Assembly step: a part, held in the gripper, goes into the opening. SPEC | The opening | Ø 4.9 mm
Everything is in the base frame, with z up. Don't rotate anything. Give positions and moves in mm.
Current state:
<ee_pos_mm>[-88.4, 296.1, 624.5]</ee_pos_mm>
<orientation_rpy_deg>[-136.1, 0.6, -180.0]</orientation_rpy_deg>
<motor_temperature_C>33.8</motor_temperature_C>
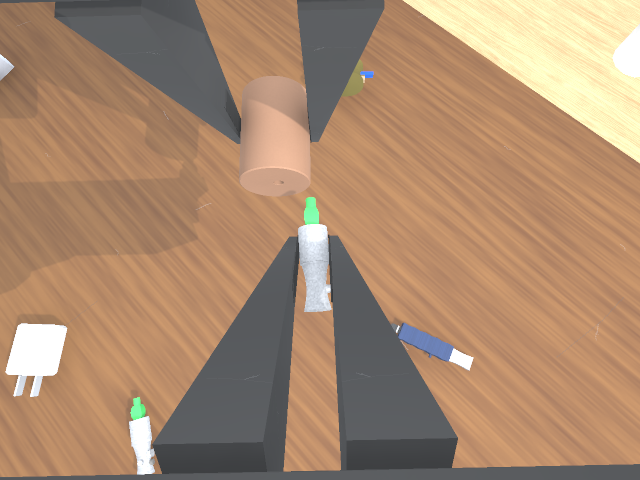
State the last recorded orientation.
[-136.1, 0.6, -180.0]
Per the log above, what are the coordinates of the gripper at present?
[-88.4, 296.1, 624.5]
